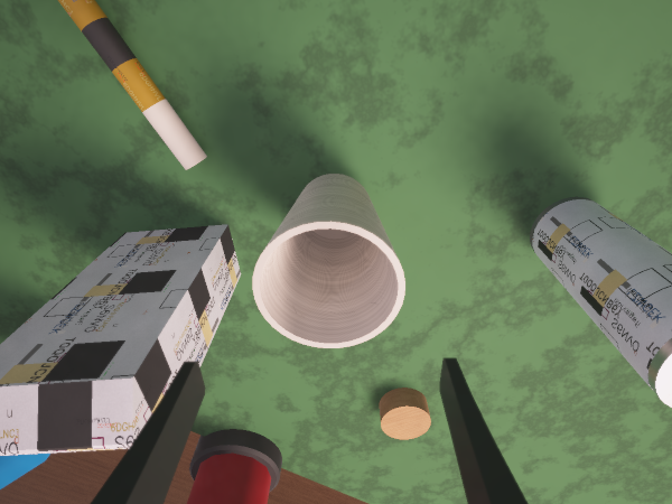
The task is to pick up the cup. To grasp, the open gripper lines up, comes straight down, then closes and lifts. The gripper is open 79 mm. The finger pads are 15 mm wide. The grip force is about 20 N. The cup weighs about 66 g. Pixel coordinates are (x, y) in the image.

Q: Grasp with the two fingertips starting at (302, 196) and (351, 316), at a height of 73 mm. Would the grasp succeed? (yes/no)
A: yes
